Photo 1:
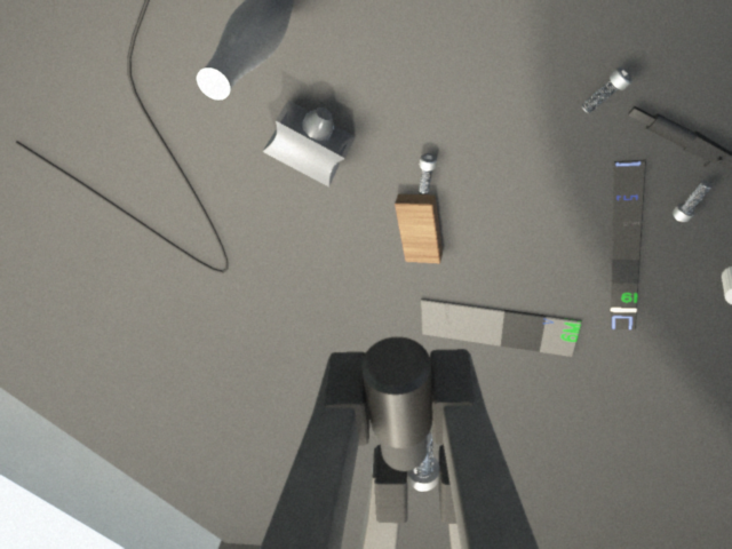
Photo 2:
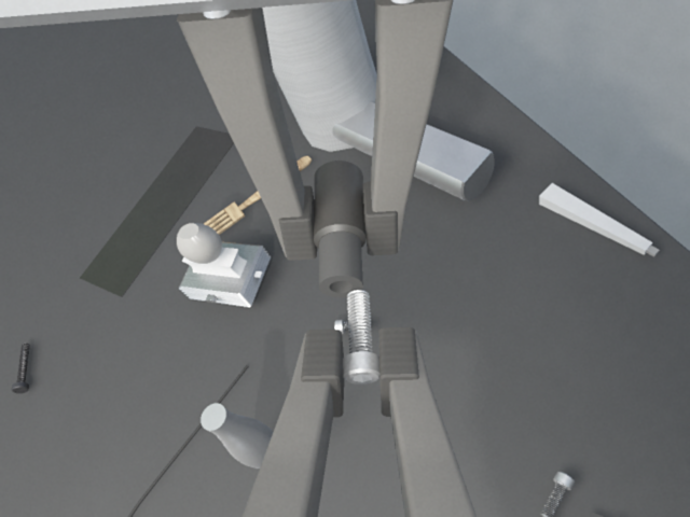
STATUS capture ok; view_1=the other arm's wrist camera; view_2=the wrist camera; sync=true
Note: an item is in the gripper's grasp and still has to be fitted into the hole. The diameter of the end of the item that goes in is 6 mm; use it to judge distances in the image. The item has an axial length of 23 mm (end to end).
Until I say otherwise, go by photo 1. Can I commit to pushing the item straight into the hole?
Not yet. Move the item 4.5 mm left and 3.4 mm toward the camera. Then guide it straight in.
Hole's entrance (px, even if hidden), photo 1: (404, 449)
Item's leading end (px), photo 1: (421, 437)
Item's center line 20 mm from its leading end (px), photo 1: (423, 470)
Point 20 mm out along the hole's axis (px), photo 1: (407, 482)
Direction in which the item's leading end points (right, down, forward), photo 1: [-0.10, -0.67, -0.74]
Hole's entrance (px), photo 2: (341, 286)
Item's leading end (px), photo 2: (358, 295)
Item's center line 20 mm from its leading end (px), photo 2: (361, 365)
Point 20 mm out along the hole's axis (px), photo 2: (342, 357)
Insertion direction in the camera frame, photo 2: [-0.02, -0.84, 0.55]
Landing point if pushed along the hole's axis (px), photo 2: (358, 292)
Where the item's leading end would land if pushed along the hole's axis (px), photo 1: (421, 436)
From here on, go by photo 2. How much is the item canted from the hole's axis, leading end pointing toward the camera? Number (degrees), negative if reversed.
0.6
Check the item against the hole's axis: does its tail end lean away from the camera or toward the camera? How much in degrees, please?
Away, 0.6°
